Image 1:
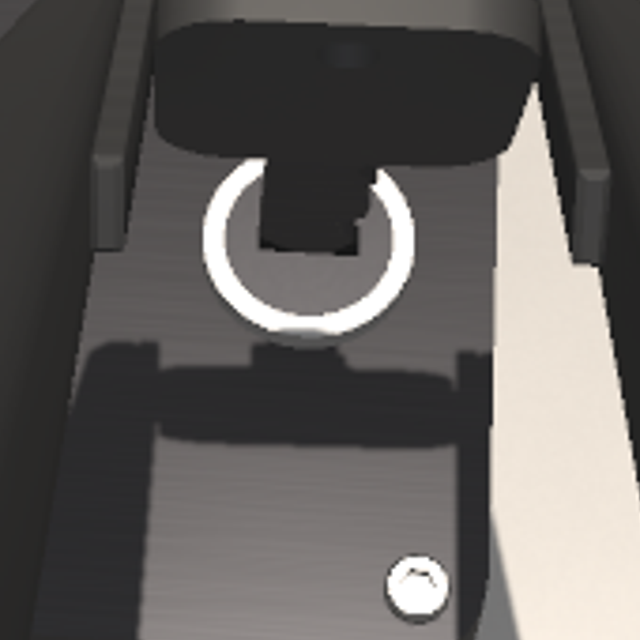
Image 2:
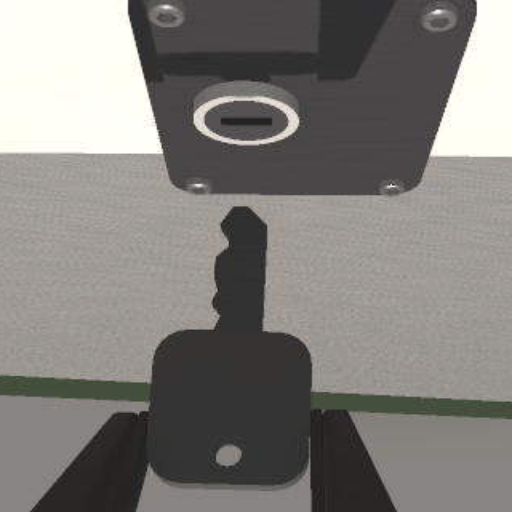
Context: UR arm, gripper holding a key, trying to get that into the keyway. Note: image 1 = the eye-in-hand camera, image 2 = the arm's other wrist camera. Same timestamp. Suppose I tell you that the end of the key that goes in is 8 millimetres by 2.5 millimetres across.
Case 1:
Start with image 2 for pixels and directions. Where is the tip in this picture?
x=241, y=210
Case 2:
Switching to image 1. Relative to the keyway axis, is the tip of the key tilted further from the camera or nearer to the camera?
Further
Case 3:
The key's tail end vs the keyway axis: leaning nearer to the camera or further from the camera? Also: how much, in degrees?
Nearer, 6.5°
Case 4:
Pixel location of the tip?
x=311, y=236
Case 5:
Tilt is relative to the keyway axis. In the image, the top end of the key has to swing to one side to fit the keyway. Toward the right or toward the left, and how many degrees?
Toward the left, 2.5°
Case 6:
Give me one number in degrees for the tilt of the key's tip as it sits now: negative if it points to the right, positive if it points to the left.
+2.5°
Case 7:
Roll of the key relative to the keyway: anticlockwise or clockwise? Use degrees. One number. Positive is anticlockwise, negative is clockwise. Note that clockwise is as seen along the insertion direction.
+2.3
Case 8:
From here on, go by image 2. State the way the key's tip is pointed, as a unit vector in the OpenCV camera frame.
[0.03, -0.96, 0.27]
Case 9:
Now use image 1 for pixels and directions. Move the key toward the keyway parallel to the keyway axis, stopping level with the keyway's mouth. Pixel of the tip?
x=307, y=337
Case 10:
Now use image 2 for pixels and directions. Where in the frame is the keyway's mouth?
x=246, y=121
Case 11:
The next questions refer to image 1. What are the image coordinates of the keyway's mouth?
x=308, y=237
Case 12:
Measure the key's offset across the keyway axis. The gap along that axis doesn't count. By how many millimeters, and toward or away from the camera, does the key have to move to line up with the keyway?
8.9 mm away from the camera.
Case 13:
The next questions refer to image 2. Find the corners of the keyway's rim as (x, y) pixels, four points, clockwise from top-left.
x=220, y=116, x=271, y=117, x=271, y=125, x=221, y=125
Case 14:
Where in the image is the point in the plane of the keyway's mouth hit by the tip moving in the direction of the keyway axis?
x=241, y=94
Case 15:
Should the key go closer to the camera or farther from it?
Farther
